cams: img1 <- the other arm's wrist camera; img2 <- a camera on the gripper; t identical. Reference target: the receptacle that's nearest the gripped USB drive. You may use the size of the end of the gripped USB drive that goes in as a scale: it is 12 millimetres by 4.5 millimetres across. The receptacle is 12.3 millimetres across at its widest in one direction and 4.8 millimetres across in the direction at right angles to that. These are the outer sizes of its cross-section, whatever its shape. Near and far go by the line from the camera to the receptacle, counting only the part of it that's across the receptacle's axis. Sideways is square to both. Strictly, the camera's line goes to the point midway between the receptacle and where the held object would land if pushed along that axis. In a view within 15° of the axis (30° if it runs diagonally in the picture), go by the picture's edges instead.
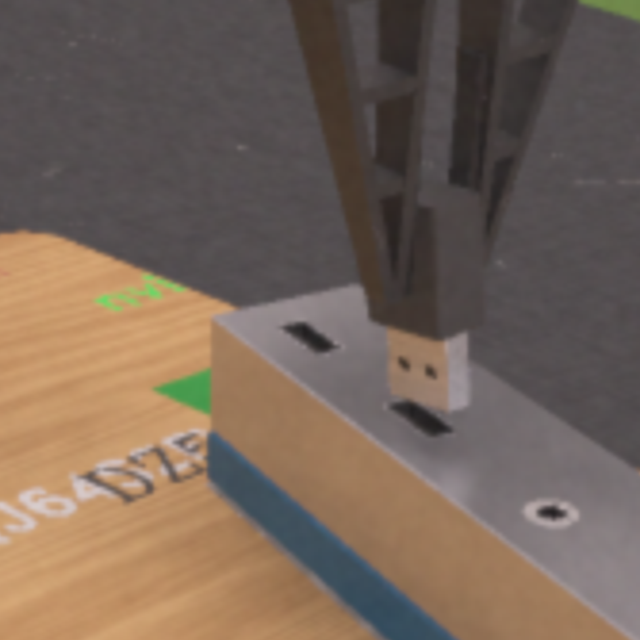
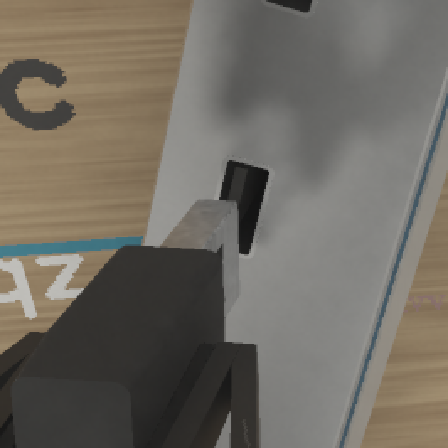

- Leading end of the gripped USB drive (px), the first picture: (429, 399)
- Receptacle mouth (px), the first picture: (420, 418)
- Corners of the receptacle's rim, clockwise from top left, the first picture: (385, 405), (411, 398), (457, 431), (429, 438)
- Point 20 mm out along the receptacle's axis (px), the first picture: (425, 293)
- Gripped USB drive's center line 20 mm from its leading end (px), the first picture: (424, 269)
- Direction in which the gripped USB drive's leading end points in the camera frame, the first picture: [0.06, 0.93, 0.37]
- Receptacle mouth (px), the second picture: (238, 208)
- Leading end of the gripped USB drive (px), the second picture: (219, 247)
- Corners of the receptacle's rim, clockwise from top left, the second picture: (228, 158), (270, 170), (249, 255), (208, 245)
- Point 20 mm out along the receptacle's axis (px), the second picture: (166, 329)
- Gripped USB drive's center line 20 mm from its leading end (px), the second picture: (138, 362)
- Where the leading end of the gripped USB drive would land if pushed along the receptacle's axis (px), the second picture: (232, 224)
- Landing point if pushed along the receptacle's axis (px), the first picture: (428, 425)

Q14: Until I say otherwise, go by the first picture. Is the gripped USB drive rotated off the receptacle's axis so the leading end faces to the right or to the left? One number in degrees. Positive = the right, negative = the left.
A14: 4

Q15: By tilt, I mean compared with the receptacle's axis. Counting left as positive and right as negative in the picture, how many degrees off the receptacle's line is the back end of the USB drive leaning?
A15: 4°

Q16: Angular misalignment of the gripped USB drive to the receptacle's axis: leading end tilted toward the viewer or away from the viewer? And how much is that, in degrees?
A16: 4 degrees toward

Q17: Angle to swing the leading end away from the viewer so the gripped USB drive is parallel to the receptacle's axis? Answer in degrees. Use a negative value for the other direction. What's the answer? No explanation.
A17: 4

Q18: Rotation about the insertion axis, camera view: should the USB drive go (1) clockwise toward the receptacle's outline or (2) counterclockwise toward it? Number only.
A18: 1

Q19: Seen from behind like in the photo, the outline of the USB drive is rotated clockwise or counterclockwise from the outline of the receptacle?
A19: counterclockwise

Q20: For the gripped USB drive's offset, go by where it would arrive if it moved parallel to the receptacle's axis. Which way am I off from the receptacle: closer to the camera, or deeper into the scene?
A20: Closer to the camera.

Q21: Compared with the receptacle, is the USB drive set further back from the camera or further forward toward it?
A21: Further forward
